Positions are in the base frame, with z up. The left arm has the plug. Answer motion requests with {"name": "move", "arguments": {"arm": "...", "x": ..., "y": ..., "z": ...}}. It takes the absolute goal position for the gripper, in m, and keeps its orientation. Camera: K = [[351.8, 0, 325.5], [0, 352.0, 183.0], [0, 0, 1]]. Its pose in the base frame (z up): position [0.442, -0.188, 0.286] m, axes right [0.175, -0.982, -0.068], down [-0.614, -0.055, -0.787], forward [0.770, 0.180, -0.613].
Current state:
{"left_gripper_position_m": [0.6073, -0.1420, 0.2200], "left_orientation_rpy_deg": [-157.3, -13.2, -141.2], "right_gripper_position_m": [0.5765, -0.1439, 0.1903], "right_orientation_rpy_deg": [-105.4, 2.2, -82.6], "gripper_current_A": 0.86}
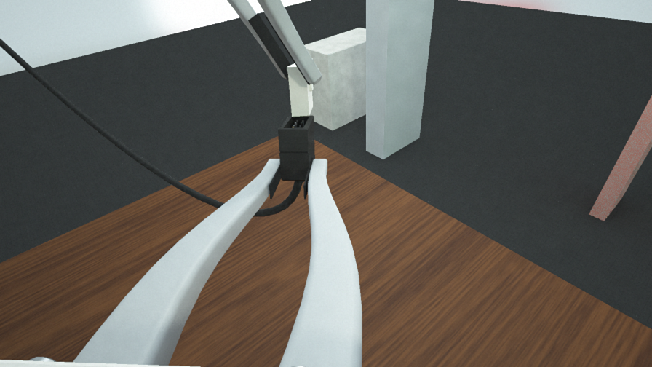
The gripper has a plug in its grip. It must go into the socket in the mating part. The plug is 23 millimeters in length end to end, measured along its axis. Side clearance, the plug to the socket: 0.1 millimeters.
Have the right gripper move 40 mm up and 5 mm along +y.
{"name": "move", "arguments": {"arm": "right", "x": 0.5765, "y": -0.1389, "z": 0.2303}}
